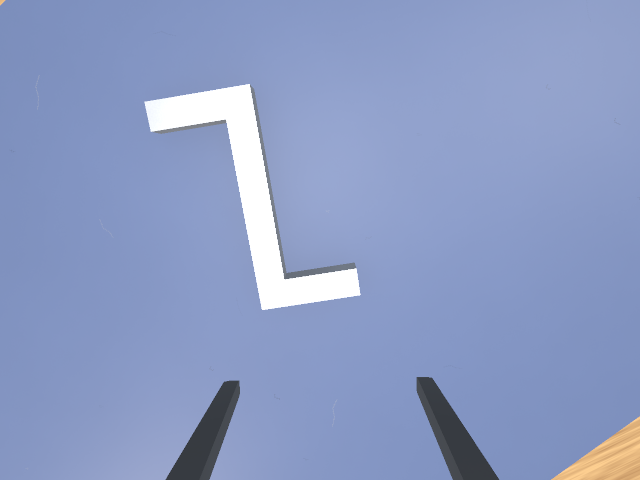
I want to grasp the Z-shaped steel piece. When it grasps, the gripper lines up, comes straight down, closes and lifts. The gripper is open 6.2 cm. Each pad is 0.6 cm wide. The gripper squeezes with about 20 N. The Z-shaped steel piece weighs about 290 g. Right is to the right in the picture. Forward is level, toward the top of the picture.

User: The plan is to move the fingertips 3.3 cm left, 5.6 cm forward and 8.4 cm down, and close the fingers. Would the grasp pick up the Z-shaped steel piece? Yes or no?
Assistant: Yes

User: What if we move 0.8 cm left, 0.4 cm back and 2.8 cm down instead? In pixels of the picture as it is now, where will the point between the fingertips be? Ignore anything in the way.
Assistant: [308, 360]

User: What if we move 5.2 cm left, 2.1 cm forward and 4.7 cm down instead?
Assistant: [211, 289]

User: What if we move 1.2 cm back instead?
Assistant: [327, 416]
